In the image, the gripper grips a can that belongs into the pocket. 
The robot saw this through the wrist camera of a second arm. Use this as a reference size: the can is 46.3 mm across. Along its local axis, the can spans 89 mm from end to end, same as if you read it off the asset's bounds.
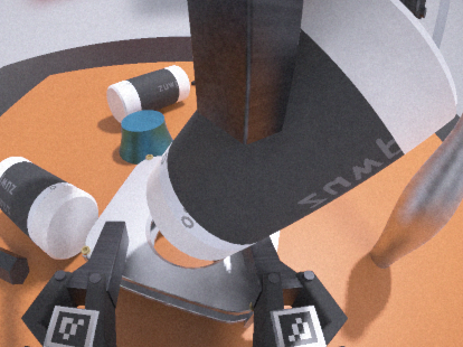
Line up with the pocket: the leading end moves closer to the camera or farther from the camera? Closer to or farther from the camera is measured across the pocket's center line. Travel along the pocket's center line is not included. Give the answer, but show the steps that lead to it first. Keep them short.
Leading end at (198, 205), pocket at (193, 225)
Gap along the axis ≈ 32.8 mm
Pushed straight in, it lands at (197, 248)
Its miss has a component of 22.9 px closer to the camera
Scale that way ≈ 1.6 px/mm
Offset = 22.9 / 1.6 = 14.3 mm
So: Farther

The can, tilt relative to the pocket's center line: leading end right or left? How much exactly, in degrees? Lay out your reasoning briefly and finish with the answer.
Leading end at (198, 205)
50 mm back along its center line: (293, 124)
If it were straight, that would be at (199, 83)
The difference has a component of 93.3 px right
At about 3.6 px/mm, that's 93.3 / 3.6 = 25.9 mm
Its rear end leans asin(25.9 / 50) = 31° that way, so its leading end points left
So: Left, 31 degrees

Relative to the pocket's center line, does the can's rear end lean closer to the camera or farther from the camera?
Closer

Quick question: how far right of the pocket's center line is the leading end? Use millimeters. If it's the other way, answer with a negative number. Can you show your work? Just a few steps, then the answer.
Leading end at (198, 205), pocket at (193, 225)
Gap along the axis ≈ 32.8 mm
Pushed straight in, it lands at (197, 248)
Its miss has a component of 4.7 px right
Scale that way ≈ 1.93 px/mm
Offset = 4.7 / 1.93 = 2.4 mm
So: 2.4

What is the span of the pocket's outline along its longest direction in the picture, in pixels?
88 px

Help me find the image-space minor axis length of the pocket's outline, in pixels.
71 px

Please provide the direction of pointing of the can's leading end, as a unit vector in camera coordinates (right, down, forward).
[-0.49, 0.45, 0.75]

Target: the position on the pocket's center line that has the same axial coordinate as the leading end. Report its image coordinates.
(192, 181)
